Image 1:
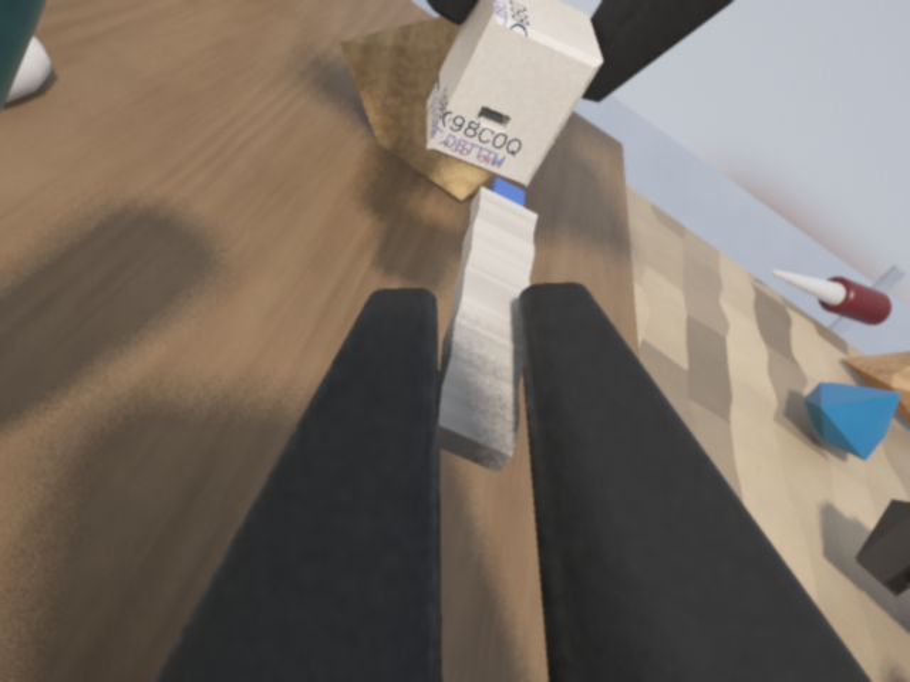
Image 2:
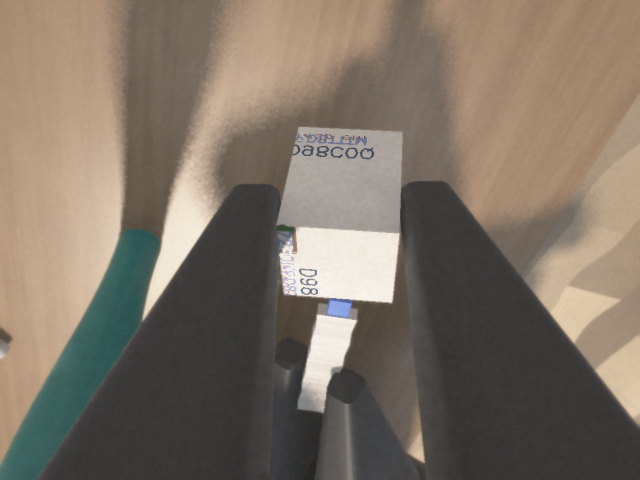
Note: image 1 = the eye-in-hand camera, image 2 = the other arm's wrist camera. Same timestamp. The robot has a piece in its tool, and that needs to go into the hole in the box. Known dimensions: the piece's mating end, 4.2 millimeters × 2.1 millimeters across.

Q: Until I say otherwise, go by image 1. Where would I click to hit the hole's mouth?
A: (493, 119)
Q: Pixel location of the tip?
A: (507, 190)
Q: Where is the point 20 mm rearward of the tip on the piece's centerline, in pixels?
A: (493, 281)
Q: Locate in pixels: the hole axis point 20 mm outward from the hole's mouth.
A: (501, 201)
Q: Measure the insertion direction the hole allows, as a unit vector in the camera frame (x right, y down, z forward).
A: [-0.02, -0.70, 0.72]
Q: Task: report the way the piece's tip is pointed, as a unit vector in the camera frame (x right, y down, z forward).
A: [0.12, -0.63, 0.76]
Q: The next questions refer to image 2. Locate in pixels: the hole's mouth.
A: (335, 236)
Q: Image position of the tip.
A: (341, 297)
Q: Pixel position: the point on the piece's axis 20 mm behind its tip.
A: (326, 353)
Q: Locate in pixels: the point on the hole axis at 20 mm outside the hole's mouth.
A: (335, 306)
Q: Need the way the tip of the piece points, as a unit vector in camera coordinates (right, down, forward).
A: [0.13, -0.67, -0.73]
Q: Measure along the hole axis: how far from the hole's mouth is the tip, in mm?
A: 17 mm
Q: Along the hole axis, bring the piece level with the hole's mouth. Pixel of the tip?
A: (341, 236)
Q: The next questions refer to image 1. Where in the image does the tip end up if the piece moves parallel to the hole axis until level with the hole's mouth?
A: (499, 122)
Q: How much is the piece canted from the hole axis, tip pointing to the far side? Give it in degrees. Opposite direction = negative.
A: 5
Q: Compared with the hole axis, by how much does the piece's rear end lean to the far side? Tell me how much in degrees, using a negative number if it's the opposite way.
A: -5
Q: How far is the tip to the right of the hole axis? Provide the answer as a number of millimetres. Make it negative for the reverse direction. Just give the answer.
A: 1
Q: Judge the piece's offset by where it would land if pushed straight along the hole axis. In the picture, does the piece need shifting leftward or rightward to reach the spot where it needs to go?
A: It needs shifting leftward.
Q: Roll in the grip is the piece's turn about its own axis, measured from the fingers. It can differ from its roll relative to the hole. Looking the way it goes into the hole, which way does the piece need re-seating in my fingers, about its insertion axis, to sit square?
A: Counterclockwise
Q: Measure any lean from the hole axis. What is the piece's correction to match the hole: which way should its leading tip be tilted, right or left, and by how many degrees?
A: Left, 7 degrees
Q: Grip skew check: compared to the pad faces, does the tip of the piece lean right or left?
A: Right
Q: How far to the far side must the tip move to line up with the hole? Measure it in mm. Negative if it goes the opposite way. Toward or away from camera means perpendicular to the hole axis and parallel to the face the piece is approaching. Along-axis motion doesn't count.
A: -1
